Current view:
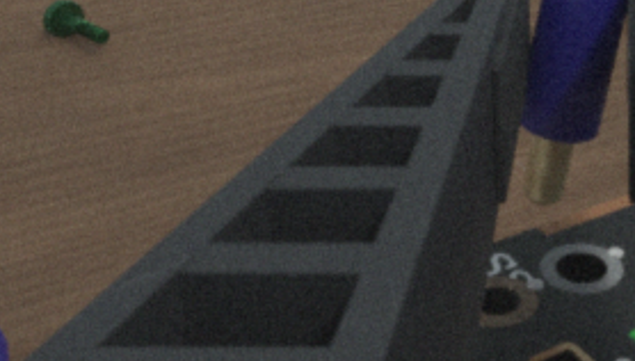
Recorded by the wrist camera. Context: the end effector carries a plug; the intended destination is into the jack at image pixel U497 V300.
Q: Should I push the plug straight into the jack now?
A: Not yet. Tilt the plug's upper end 8 deg left, pivoting on its tip. Move the plug 4.8 mm left and 8.8 mm towards the camera. Then slide it straight in.
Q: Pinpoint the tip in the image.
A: [540, 197]
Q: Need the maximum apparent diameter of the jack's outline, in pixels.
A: 47 px
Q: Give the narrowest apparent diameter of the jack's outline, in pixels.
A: 29 px
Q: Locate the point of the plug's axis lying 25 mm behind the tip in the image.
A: [580, 23]
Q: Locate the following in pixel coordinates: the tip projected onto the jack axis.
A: [501, 234]
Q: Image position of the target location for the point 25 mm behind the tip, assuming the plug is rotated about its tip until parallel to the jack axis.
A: [551, 21]
